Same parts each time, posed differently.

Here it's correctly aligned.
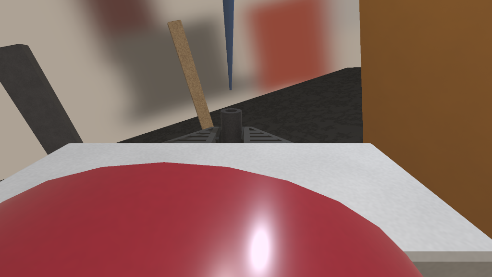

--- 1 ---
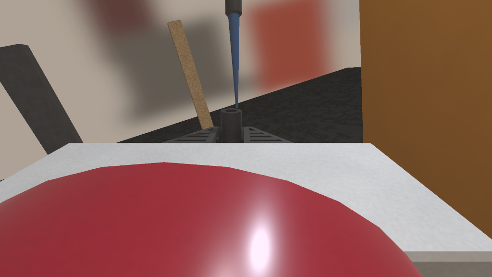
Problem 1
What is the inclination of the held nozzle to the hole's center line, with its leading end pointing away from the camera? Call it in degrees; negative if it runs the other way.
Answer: -15
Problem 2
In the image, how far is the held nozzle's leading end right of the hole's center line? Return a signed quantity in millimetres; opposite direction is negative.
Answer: 3.2
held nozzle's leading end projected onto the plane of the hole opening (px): [236, 110]
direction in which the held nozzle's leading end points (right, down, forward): [0.03, 0.99, 0.11]

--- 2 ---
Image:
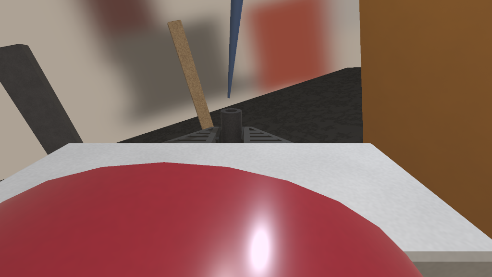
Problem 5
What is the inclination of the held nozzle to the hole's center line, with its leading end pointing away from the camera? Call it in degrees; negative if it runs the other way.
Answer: -10
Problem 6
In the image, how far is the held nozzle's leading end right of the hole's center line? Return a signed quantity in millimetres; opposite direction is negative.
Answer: -1.2
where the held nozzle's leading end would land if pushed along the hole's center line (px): [228, 112]
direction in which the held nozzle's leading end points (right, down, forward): [-0.10, 0.98, 0.17]

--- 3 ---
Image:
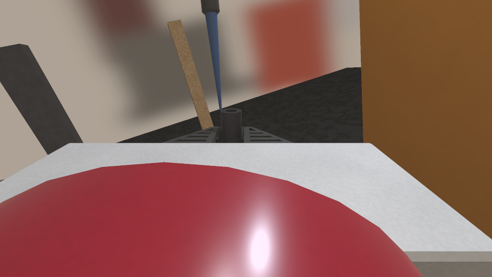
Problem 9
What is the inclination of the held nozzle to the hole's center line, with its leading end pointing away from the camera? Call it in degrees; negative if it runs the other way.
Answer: -7
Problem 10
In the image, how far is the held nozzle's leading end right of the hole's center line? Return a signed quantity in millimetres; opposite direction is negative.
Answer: -5.6
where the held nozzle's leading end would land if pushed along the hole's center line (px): [220, 110]
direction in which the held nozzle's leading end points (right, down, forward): [0.07, 0.97, 0.24]

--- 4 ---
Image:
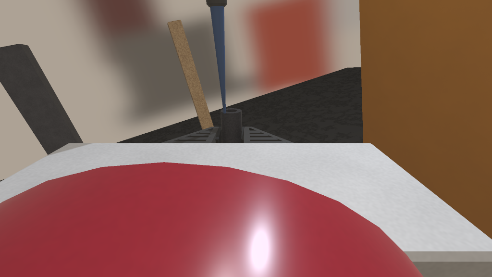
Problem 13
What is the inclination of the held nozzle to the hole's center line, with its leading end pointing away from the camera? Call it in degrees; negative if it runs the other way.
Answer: 5
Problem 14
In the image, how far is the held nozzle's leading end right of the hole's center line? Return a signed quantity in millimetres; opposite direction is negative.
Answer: -3.5
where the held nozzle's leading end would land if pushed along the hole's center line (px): [224, 113]
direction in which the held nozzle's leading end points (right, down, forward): [0.03, 0.90, 0.43]

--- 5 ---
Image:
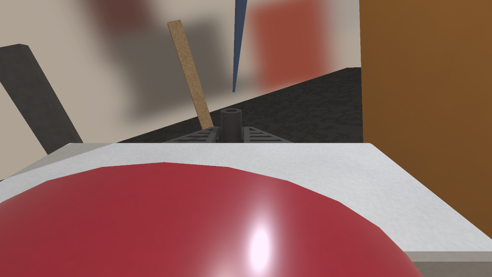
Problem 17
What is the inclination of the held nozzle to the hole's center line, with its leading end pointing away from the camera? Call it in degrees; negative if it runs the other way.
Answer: 4
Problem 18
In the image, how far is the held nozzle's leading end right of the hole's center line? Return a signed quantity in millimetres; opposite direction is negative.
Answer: 1.6
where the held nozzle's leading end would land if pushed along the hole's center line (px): [234, 110]
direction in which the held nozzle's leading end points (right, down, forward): [-0.10, 0.91, 0.41]

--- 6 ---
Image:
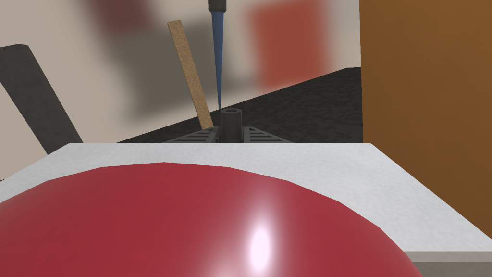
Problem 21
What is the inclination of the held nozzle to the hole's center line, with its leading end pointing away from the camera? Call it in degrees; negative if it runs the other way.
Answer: 0
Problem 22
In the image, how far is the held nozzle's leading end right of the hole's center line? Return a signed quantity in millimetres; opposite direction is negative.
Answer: -6.3
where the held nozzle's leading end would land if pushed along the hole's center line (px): [219, 108]
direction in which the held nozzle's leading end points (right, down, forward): [-0.02, 0.93, 0.36]

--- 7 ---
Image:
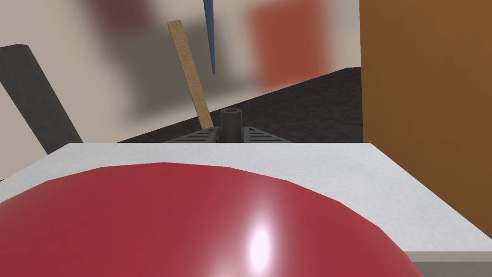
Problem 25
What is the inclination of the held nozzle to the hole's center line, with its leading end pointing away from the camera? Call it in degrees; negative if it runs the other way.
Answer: 6
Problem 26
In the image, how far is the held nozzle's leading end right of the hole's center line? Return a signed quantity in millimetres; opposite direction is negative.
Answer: -8.3
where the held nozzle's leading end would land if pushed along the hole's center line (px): [215, 110]
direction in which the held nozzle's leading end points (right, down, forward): [0.02, 0.89, 0.45]
